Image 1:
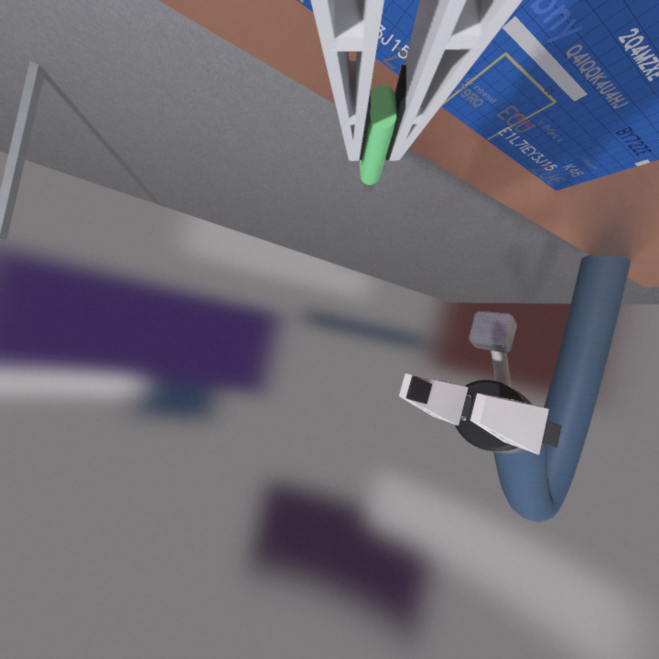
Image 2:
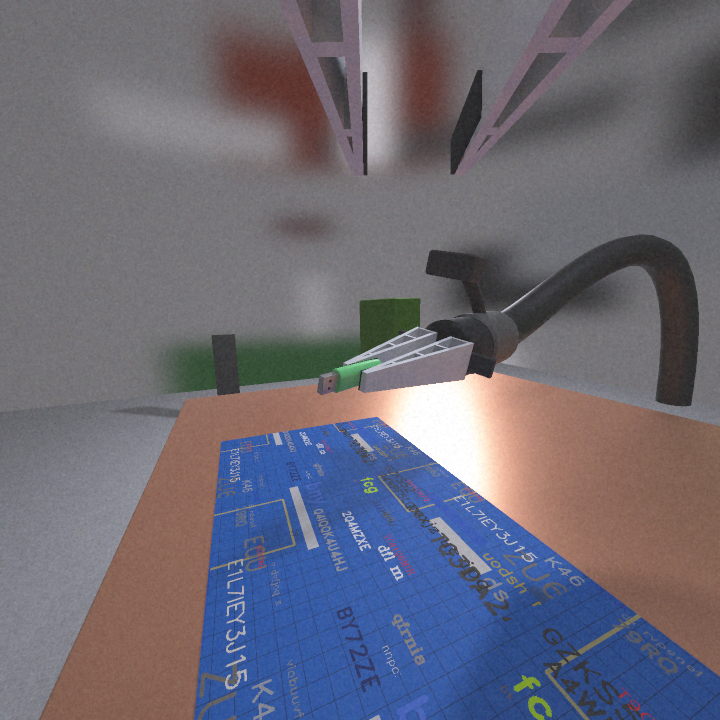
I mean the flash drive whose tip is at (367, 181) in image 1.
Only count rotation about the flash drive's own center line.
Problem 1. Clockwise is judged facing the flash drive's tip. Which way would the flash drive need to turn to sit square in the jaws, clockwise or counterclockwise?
Counterclockwise
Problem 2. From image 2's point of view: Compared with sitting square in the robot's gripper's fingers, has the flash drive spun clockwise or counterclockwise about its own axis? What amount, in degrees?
Clockwise, 4°
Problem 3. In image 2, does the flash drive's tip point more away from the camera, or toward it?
Toward
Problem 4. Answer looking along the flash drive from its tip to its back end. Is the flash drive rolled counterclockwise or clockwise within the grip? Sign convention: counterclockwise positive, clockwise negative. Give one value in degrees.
-4
